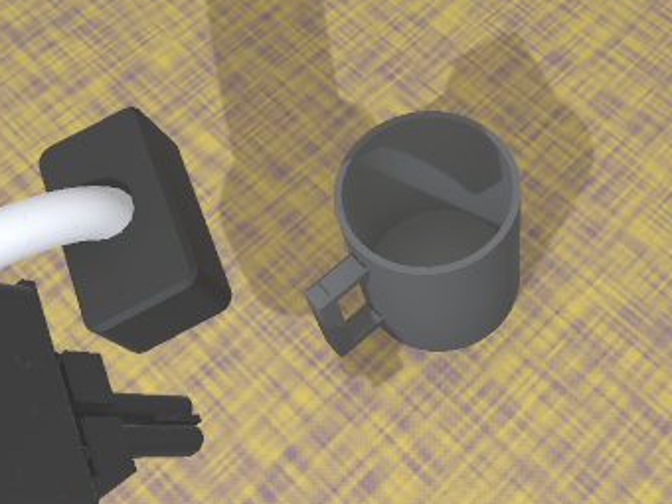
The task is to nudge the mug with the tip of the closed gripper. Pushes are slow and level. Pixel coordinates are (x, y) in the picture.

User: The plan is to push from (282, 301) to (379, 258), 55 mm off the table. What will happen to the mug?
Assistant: It slides along with almost no turn.
